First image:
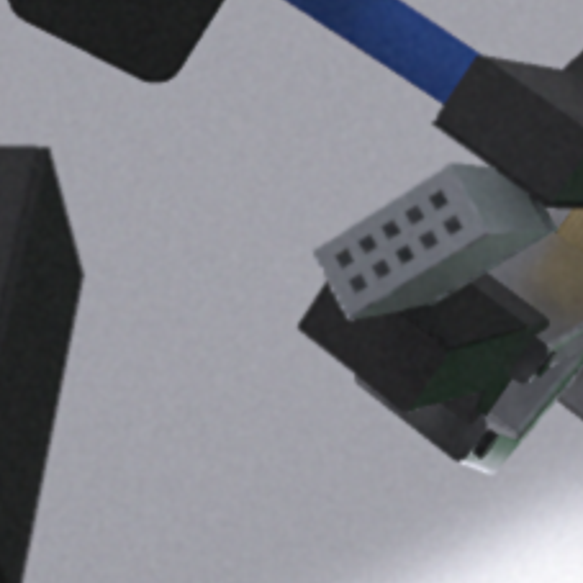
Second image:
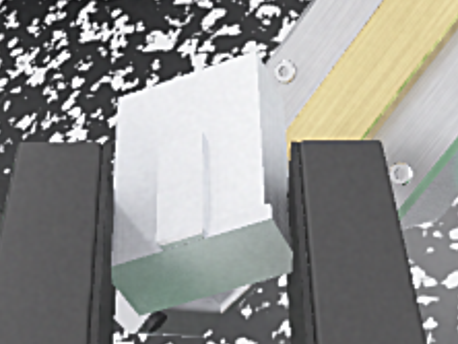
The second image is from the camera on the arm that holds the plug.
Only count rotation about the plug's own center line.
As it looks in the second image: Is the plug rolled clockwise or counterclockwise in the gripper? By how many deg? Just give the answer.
counterclockwise, 24 deg
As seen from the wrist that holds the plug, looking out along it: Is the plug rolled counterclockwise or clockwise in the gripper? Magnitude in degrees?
counterclockwise, 24 deg
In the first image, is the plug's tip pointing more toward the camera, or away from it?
toward
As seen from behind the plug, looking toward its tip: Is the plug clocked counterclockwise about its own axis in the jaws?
yes
